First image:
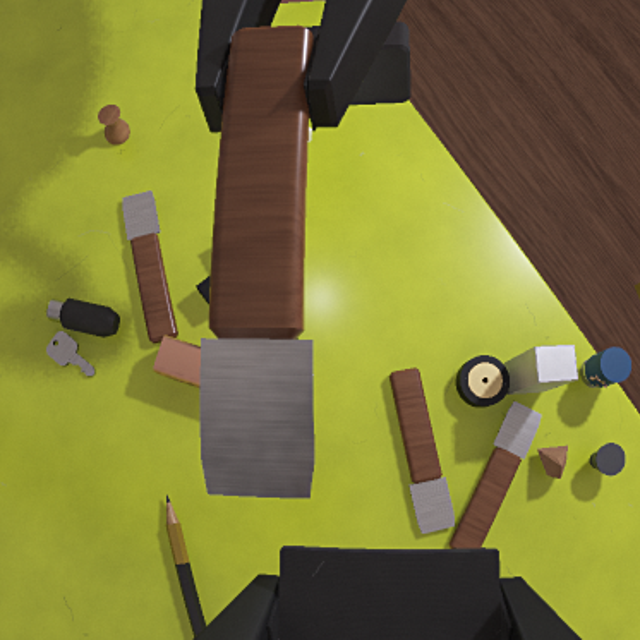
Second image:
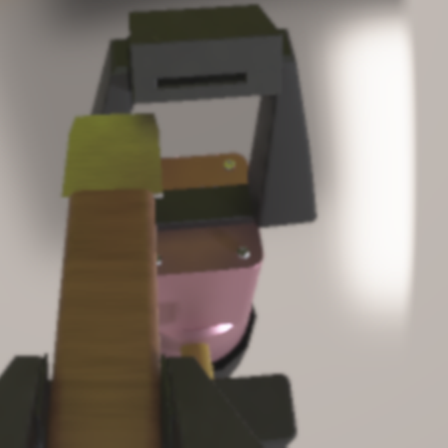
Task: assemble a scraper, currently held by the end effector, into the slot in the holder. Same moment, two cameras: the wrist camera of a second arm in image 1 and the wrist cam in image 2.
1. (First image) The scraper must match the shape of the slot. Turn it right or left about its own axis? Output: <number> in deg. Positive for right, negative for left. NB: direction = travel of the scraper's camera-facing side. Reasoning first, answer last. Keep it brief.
Across its tip, its midline runs from [209, 494] to [308, 498]
Matched to the slot, that would run from [209, 494] to [308, 498]
So it's rolled about 0°
Answer: 0

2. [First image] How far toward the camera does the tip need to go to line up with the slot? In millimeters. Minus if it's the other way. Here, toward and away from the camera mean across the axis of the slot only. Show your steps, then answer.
The first image: tip at [258, 497], slot at [380, 549]
The second image: tip at [114, 115], slot at [201, 80]
Let g be the gap along the axis, d the offset away from the first image's camera, and s the offset to the right in the first image
s ≈ -25.4 mm
In the first image it looks 9.8 mm out along the axis: 1.0 g + 0.02 d = 9.8
In the second image it looks 1.7 mm out along the axis: 0.36 g - 0.92 d + 0.14 s = 1.7
Solving: g = 9.8 mm, d = -1.9 mm
Answer: -1.9

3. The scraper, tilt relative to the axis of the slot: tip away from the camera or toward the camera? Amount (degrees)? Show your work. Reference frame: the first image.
If it were straight, the scraper would be seen about 93° from end-on
It's seen about 80° from end-on
Its back end leans 93 - 80 = 13° toward the camera, so its tip points away from the camera
Answer: 13° away

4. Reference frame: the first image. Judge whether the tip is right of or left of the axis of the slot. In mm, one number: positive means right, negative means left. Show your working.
Tip at [258, 497], slot at [380, 549]
Gap along the axis ≈ 9.9 mm
Pushed straight in, it lands at [255, 543]
Its miss has a component of 125.3 px left
Scale that way ≈ 4.93 px/mm
Offset = 125.3 / 4.93 = 25.4 mm
Answer: -25.4

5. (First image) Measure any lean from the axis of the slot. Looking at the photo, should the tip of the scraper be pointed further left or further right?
It should be pointed further left.

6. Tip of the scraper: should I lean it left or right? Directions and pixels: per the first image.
Left.

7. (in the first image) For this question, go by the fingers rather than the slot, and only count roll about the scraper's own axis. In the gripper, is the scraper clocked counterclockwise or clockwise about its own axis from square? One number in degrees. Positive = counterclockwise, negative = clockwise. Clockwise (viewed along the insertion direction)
5
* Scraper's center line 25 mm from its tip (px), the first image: [255, 377]
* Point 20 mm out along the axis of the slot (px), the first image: [381, 457]
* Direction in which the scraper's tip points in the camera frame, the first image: [0.03, 0.96, -0.26]
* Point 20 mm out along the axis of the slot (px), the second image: [210, 106]
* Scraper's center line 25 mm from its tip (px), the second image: [112, 175]
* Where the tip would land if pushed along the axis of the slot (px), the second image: [114, 101]
